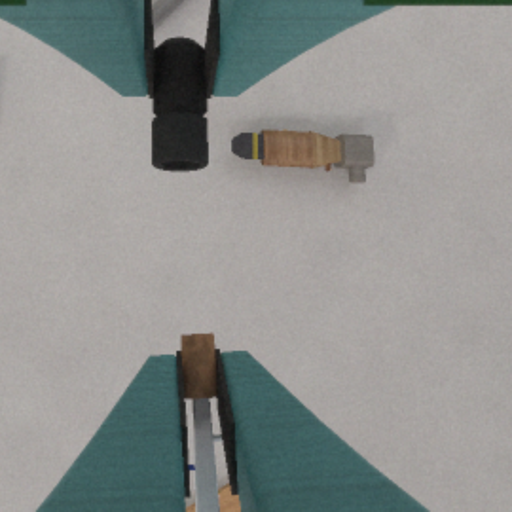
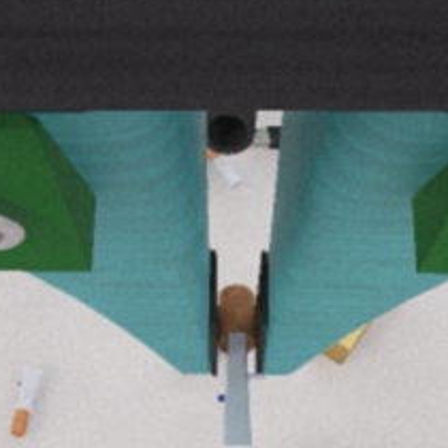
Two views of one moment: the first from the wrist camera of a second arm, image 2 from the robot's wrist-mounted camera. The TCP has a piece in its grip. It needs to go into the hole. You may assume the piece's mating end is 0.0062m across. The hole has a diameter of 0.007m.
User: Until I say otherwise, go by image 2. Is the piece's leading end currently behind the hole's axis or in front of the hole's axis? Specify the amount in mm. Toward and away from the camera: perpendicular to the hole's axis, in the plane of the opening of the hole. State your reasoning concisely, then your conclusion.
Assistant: Image 2: tip at (236, 296), hole at (227, 132)
Image 1: tip at (197, 333), hole at (180, 165)
Let g be the gap along the axis, d the offset away from image 2's camera, and s the offset to the right in image 2
s ≈ 3.7 mm
In image 2 it looks 26.4 mm out along the axis: 0.58 g + 0.82 d - 0.02 s = 26.4
In image 1 it looks 30.5 mm out along the axis: 0.98 g + 0.22 d + 0.01 s = 30.5
Solving: g = 28.3 mm, d = 12.2 mm
=> 12.2 mm behind
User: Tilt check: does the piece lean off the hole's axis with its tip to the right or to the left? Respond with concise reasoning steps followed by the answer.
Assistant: Tip at (236, 296)
20 mm back along its center line: (236, 390)
If it were straight, that would be at (230, 390)
The difference has a component of 6.3 px to the right
At about 6.48 px/mm, that's 6.3 / 6.48 = 1.0 mm
Its tail end leans asin(1.0 / 20) = 3° that way, so its tip points to the left
=> Left
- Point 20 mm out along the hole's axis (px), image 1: (180, 280)
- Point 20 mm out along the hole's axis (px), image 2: (220, 205)
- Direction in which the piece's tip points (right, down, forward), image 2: [0.02, -0.78, 0.62]
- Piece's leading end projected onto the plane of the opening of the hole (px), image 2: (243, 188)
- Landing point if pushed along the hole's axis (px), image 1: (195, 180)
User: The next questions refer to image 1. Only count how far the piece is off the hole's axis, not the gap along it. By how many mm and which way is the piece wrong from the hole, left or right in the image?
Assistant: 2.9 mm right
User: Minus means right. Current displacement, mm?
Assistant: -2.9 mm
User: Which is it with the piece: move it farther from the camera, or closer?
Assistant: Move it closer to the camera, 12.6 mm.
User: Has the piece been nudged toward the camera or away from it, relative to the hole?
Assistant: Away from it
